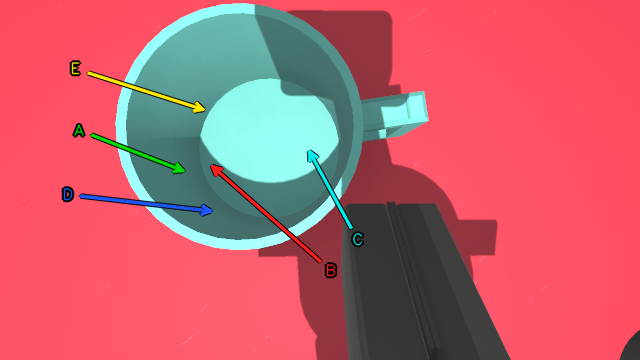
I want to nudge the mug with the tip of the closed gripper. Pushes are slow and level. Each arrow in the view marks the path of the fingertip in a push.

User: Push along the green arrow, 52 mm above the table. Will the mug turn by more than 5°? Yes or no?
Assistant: Yes
